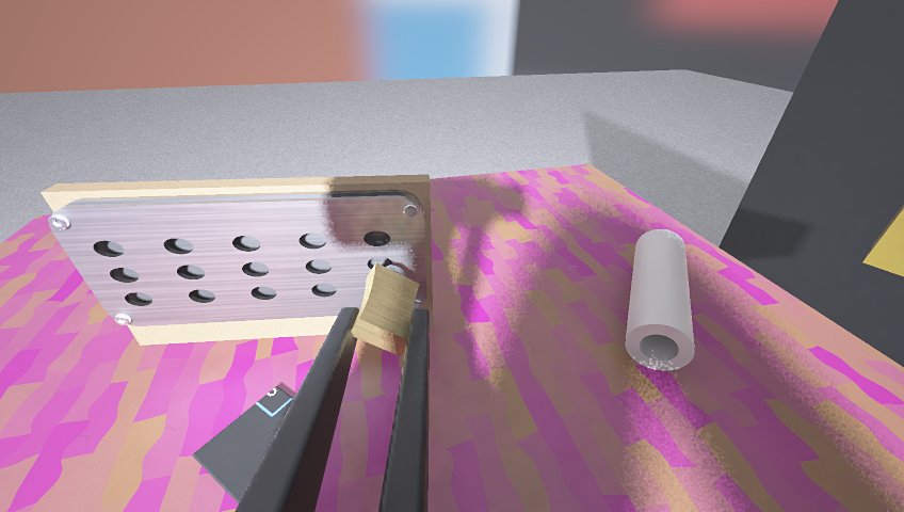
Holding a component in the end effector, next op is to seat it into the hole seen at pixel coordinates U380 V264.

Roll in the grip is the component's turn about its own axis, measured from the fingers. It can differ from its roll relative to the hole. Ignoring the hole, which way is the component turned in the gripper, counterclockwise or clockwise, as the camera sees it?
It's turned clockwise in the gripper.
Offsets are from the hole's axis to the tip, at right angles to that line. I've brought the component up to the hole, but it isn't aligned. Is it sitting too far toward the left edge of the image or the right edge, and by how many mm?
The right edge, 6.8 mm
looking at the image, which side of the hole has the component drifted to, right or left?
right
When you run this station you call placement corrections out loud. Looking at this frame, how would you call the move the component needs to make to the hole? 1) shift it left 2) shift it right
1
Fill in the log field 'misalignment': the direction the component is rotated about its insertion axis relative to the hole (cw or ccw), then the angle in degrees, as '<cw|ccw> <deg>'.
cw 32
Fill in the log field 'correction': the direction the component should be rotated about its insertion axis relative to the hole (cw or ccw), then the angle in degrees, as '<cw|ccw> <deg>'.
ccw 32
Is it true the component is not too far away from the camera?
Yes
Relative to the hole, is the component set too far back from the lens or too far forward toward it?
Too far forward toward the lens, 2.4 mm.
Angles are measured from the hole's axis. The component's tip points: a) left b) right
b
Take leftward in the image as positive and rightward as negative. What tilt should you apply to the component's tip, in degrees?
6°
